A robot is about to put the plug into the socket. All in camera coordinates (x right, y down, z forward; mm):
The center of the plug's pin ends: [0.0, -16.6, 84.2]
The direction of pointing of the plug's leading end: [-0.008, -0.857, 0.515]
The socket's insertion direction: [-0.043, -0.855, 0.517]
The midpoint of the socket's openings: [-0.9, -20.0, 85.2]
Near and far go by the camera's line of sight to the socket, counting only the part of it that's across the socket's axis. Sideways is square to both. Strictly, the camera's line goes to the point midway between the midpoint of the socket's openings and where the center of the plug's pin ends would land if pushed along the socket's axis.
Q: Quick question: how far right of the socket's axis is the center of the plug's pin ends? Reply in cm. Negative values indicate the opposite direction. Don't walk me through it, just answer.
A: 0.07

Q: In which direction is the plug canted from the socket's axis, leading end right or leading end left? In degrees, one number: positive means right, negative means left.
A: 2

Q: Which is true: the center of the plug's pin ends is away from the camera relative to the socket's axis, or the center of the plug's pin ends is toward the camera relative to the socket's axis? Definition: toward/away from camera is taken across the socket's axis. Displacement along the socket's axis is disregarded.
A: away
